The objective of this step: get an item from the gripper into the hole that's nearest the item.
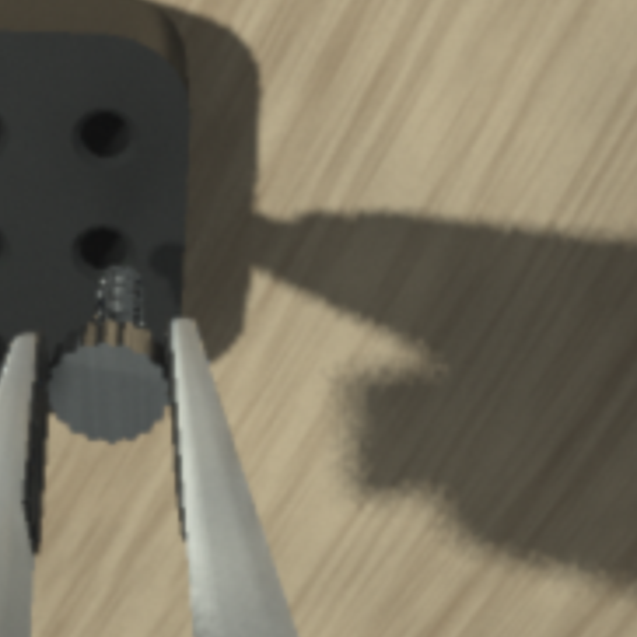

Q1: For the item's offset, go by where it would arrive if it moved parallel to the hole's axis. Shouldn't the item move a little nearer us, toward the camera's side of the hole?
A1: No

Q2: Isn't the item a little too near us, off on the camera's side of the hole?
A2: Yes

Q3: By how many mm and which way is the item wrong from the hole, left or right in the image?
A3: 3 mm right

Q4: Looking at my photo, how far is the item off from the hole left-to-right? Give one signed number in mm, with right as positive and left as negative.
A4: +3 mm

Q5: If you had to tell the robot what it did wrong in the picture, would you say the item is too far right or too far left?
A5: I'd say it's too far right.

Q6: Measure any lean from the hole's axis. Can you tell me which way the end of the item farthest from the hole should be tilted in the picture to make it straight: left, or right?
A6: Right
